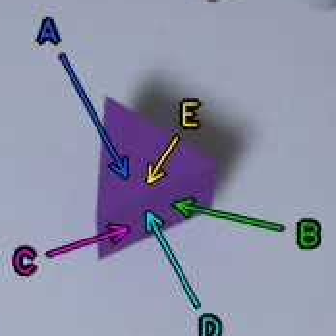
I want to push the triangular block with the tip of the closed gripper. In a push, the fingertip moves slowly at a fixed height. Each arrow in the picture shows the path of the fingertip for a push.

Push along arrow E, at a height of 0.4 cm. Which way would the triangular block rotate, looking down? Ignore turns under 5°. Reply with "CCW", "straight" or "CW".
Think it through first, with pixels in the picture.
The push goes from [176, 137] to [148, 182].
In the picture, it goes mostly down.
The center of mass is at [139, 181]. Projected to the push's height, it's at [139, 199].
The push's line passes through the center of mass.
Pushing down, through the center of mass, slides it with almost no turn.
Answer: straight
